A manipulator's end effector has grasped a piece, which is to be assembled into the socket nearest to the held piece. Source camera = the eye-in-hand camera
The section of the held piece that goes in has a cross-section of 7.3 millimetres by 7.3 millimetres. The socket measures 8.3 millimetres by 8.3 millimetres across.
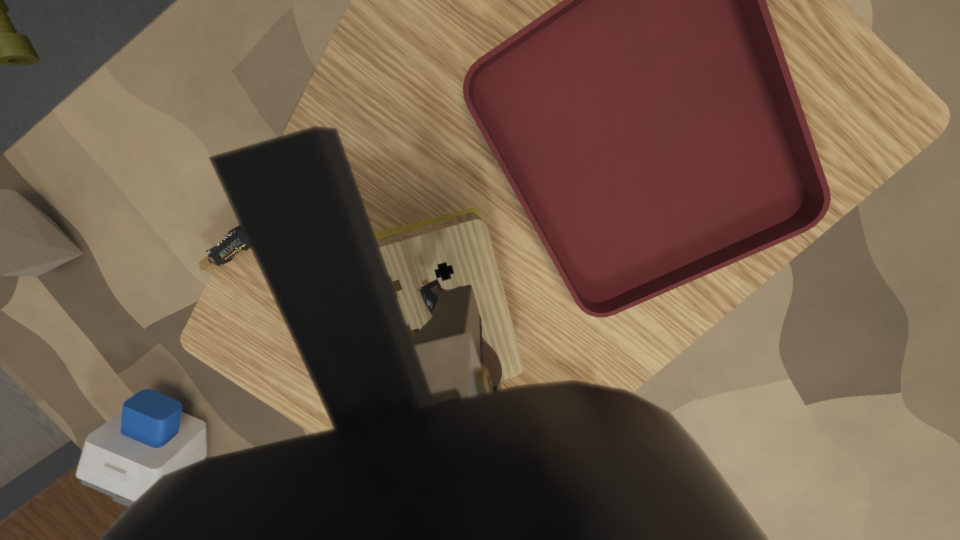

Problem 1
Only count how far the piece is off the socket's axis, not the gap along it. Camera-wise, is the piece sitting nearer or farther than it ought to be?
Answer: farther
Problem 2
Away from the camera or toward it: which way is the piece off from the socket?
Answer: away
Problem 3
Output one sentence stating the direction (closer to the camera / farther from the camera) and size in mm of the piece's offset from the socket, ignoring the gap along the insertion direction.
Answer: The piece is 3.7 mm farther from the camera.
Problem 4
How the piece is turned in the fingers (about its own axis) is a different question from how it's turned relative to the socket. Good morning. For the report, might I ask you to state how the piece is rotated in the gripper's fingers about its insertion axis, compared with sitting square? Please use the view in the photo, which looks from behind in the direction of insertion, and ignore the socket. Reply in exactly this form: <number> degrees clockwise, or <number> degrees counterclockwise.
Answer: 8.6 degrees counterclockwise
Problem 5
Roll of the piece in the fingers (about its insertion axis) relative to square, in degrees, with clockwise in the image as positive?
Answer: -8.6°
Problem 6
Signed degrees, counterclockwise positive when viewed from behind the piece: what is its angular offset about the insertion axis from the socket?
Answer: +8.6
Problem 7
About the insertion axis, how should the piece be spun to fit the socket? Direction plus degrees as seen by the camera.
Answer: CW 8.6°
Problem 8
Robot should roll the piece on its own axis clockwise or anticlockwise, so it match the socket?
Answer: clockwise
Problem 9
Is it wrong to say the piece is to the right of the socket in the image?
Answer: Yes
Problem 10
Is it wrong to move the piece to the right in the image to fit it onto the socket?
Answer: No
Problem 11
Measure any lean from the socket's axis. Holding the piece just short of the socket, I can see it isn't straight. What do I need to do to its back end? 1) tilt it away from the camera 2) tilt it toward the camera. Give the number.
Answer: 1
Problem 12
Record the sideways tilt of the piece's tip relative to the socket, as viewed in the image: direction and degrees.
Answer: Left, 10.3°
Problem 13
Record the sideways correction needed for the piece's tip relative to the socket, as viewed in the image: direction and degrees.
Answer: Right, 10.3°
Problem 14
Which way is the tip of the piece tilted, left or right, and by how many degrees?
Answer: Left, 10.3 degrees
